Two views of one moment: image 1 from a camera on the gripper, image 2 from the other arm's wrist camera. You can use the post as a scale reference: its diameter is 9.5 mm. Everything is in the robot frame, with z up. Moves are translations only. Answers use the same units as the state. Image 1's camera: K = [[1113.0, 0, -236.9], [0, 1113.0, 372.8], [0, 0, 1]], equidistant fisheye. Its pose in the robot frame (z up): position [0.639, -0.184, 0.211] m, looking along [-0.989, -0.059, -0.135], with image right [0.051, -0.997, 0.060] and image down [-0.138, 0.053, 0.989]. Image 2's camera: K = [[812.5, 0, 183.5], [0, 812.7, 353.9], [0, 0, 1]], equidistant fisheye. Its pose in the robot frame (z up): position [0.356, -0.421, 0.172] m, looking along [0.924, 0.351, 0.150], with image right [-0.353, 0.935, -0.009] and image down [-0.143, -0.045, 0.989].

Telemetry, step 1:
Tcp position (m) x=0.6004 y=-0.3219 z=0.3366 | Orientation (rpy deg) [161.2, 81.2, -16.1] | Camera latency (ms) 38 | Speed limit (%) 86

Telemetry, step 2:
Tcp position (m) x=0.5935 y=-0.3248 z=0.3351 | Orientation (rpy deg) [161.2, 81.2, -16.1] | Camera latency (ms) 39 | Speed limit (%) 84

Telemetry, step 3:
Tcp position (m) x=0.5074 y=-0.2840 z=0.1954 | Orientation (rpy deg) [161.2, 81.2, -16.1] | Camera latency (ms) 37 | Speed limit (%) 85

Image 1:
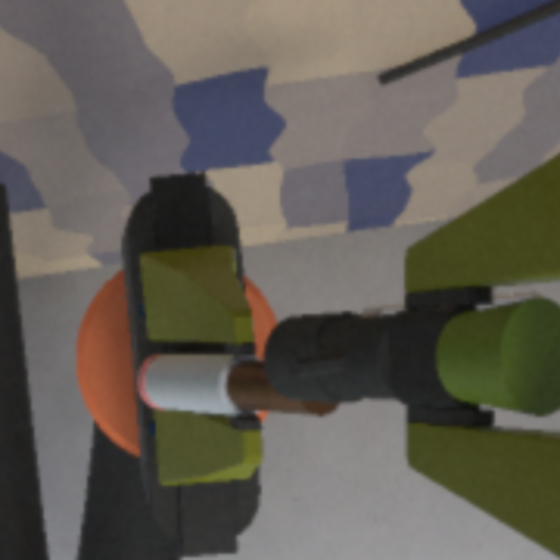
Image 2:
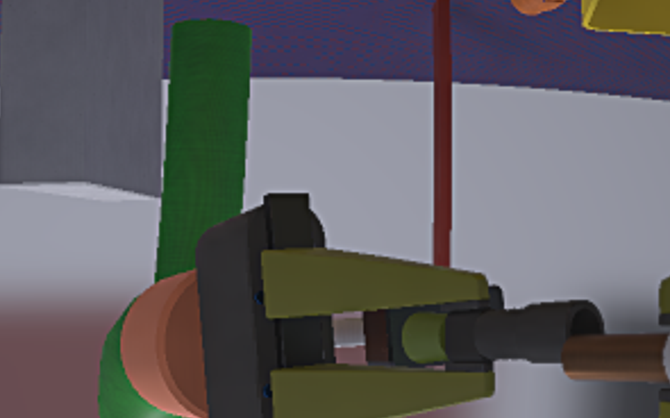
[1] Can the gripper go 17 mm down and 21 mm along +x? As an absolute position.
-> x=0.5284 y=-0.2840 z=0.1784

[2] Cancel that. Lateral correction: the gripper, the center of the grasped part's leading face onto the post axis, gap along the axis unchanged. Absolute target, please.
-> x=0.5066 y=-0.2897 z=0.2008

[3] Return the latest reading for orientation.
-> [161.2, 81.2, -16.1]
